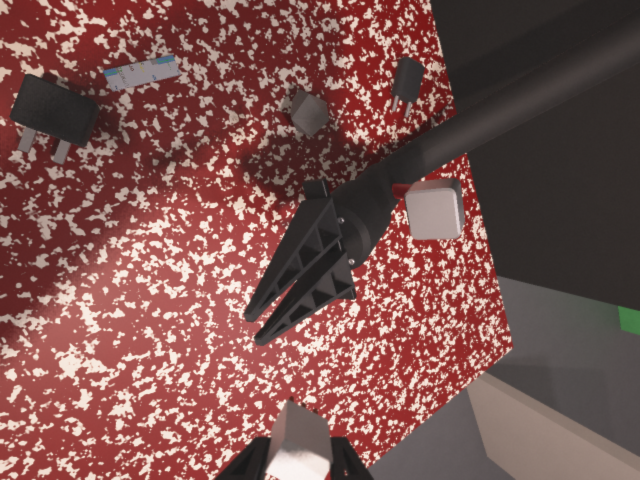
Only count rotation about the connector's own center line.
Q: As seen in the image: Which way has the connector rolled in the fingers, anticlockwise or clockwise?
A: clockwise
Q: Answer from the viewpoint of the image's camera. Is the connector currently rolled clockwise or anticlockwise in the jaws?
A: clockwise
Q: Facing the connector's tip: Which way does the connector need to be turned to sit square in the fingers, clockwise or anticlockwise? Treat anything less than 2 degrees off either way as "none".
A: clockwise
